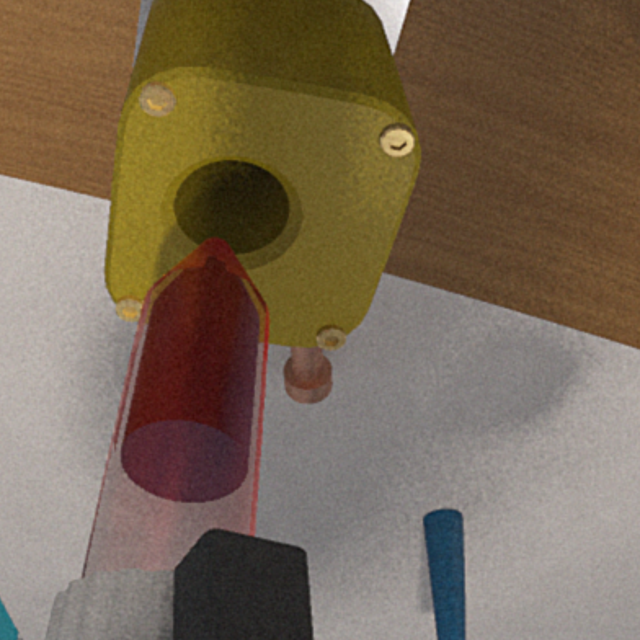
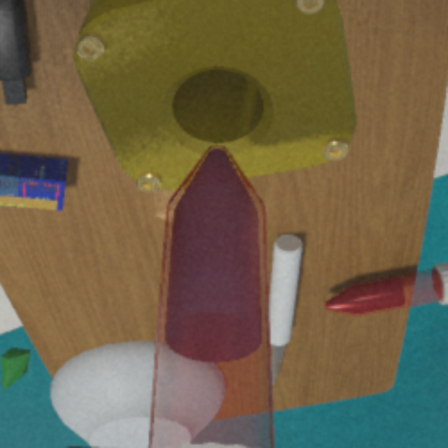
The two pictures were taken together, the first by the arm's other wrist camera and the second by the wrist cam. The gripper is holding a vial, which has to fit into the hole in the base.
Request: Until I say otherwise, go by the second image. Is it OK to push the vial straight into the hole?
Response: Not yet. Tilt the vial's tail end 3° towards the camera, pivoting on its tip. Shift the vial 2.3 mm towards the camera. Then push it straight in.
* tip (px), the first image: (215, 249)
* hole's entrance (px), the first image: (231, 216)
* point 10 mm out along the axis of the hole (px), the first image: (229, 254)
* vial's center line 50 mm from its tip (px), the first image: (175, 521)
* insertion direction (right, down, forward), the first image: [0.05, -0.72, 0.70]
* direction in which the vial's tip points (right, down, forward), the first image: [0.09, -0.70, 0.71]
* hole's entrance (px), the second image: (217, 113)
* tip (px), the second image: (217, 152)
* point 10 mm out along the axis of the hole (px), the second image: (216, 144)
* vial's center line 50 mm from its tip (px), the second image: (212, 387)
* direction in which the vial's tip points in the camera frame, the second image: [0.00, -0.80, 0.60]
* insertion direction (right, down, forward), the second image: [0.00, -0.77, 0.64]
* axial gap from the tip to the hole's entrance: 9.8 mm
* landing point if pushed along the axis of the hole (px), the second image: (218, 122)
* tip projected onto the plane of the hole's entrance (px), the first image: (218, 211)
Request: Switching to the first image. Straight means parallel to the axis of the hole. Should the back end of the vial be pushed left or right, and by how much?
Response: Right, 3°
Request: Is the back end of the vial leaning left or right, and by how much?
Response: Left, 3°
